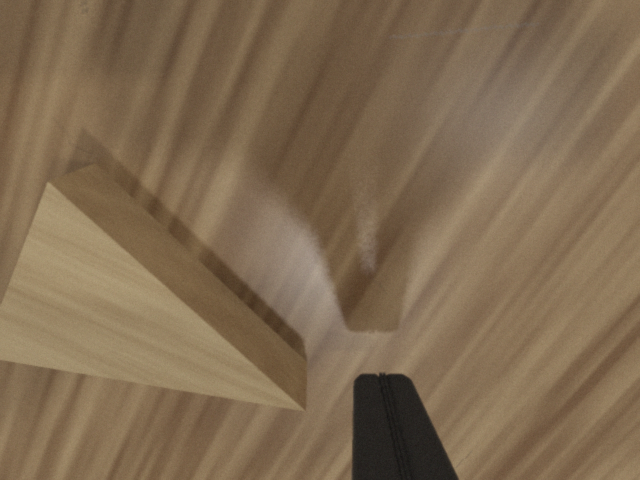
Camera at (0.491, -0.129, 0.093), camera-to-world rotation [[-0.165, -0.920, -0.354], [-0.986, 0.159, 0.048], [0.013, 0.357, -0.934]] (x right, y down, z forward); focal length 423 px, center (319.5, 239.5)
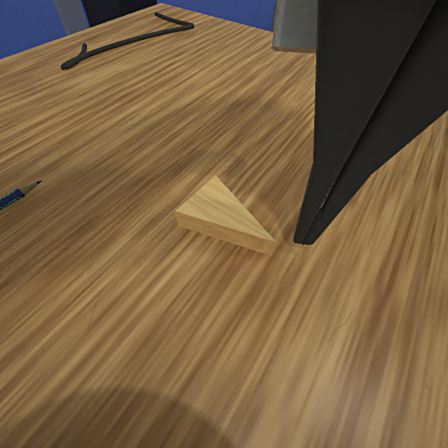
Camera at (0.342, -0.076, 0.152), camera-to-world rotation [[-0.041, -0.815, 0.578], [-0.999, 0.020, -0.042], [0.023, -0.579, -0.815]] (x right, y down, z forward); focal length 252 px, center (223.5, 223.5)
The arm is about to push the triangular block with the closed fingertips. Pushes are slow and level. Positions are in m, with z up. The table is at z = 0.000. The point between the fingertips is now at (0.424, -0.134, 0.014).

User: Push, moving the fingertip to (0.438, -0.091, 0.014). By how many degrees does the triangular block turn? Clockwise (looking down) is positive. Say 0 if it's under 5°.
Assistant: 31

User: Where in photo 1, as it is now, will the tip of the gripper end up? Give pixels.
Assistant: (187, 356)

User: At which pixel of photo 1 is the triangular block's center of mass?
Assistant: (136, 304)

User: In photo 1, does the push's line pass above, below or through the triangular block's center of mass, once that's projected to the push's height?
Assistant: Below it

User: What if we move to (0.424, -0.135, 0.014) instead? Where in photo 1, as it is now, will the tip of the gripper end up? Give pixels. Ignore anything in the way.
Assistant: (385, 379)

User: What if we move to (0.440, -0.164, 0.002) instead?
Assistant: (493, 276)
